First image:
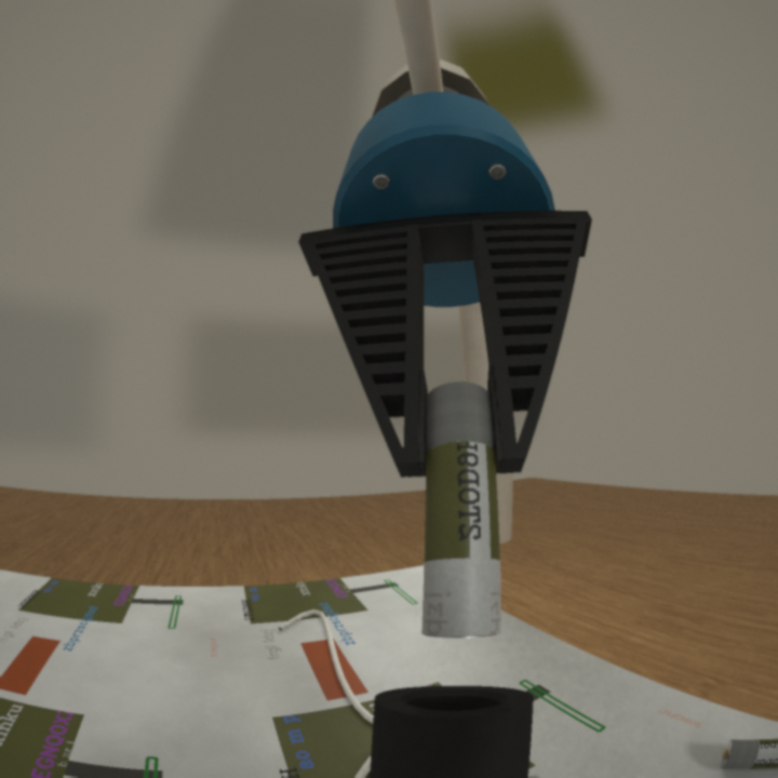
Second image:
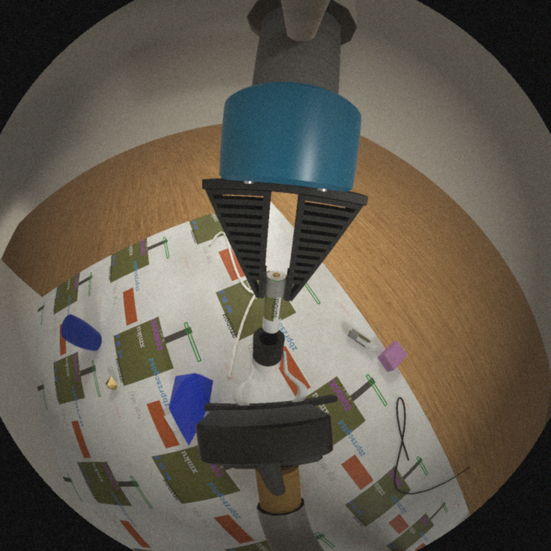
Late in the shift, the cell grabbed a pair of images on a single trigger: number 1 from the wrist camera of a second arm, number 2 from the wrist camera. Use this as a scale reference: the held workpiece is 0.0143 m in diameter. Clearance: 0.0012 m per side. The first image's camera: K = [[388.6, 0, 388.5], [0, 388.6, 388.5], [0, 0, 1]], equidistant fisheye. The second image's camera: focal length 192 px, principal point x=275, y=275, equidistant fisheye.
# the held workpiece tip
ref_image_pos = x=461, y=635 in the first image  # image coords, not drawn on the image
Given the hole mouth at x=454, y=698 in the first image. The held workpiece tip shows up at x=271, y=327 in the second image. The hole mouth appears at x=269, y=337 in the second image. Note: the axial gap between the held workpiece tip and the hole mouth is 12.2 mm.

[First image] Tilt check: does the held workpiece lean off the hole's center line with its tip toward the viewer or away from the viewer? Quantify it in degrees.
0 degrees

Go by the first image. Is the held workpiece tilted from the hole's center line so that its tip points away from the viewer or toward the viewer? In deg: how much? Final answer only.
0 degrees
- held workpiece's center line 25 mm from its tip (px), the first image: x=461, y=507
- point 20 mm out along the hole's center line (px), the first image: x=457, y=595
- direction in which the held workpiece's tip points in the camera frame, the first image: [-0.05, 0.84, -0.54]
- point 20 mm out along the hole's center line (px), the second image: x=270, y=320
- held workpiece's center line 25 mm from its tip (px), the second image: x=273, y=304
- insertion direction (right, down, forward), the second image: [-0.09, 0.87, 0.49]
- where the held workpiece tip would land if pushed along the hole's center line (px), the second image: x=270, y=337
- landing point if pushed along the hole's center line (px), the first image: x=458, y=698
